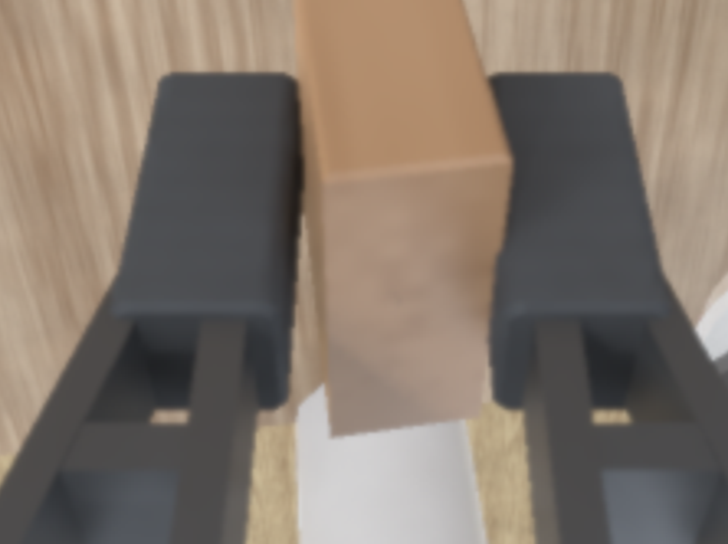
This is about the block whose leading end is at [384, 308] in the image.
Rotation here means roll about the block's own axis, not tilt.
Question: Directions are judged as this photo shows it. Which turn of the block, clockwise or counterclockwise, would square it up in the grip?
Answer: clockwise
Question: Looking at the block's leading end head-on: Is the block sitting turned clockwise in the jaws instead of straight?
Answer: yes
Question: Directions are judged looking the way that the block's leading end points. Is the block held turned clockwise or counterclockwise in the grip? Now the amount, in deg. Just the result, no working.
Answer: counterclockwise, 9 degrees
